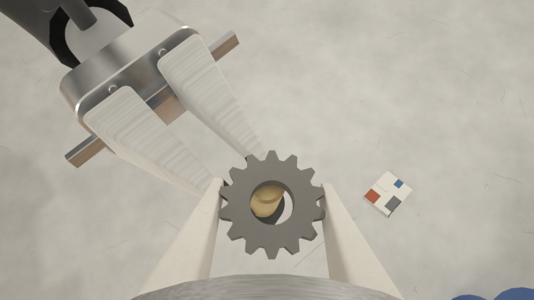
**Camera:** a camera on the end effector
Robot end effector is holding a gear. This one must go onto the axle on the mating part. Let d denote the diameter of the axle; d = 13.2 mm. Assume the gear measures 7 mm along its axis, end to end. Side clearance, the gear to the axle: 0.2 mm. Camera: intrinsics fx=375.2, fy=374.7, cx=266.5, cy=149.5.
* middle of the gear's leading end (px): [271, 206]
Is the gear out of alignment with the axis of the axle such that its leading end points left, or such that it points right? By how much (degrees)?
right, 0.7°
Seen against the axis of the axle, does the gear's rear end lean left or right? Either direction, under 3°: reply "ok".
ok
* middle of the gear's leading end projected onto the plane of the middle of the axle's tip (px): [271, 206]
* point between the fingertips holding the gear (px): [271, 188]
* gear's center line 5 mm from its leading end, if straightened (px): [272, 203]
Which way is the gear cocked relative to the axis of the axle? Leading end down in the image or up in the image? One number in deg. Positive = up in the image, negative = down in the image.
-2.2
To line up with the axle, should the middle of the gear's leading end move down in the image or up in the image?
up
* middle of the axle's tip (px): [266, 183]
